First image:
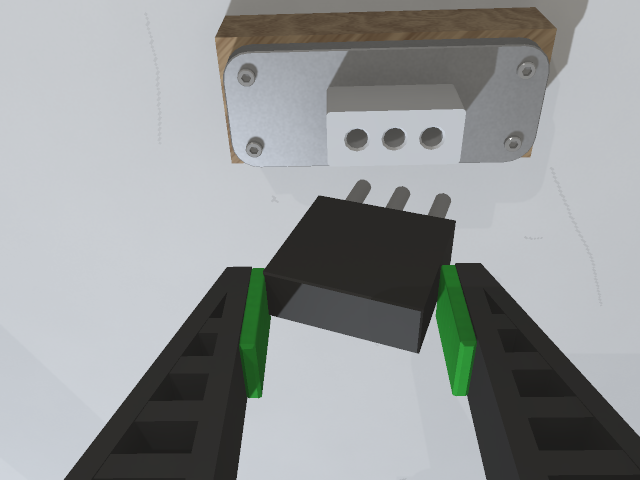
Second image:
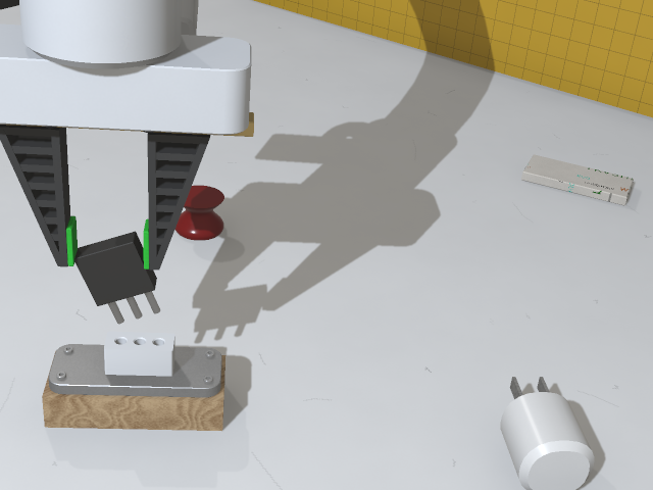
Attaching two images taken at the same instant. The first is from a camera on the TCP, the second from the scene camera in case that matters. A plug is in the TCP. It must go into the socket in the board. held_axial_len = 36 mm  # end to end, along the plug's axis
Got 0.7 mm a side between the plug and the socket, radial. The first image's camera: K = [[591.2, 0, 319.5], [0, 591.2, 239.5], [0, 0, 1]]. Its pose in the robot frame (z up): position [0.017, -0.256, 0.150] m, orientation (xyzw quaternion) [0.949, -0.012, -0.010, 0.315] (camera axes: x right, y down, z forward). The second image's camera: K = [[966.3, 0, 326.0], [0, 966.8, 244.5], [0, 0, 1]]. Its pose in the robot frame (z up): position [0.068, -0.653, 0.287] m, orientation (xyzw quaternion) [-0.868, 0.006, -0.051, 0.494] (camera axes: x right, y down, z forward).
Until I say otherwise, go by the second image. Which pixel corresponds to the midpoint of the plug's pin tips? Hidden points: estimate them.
(139, 316)

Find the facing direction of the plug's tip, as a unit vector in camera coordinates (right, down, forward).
[0.28, 0.82, 0.50]

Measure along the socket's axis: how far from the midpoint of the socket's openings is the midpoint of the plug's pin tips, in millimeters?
15.6 mm

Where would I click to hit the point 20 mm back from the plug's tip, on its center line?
(120, 277)

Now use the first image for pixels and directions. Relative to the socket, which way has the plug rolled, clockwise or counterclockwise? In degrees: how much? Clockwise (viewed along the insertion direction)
0°

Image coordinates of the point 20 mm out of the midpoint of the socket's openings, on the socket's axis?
(404, 188)

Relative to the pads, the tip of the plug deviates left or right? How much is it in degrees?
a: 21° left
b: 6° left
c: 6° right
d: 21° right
d

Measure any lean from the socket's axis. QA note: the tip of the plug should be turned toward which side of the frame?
Left

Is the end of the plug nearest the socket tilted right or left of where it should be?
right

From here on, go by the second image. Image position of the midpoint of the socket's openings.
(139, 341)

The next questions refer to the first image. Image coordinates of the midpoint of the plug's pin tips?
(402, 193)

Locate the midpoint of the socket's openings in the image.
(394, 138)

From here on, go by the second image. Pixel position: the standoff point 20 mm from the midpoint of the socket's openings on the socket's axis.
(139, 302)

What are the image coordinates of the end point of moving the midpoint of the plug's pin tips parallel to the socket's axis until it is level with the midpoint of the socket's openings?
(139, 346)

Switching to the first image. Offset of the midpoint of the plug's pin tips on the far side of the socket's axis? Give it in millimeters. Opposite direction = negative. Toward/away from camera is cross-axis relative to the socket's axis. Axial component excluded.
+3.9

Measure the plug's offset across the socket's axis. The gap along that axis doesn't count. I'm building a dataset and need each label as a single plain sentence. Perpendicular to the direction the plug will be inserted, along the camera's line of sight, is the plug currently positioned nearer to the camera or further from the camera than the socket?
It is positioned further from the camera.

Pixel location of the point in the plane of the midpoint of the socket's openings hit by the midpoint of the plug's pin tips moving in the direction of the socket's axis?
(395, 154)
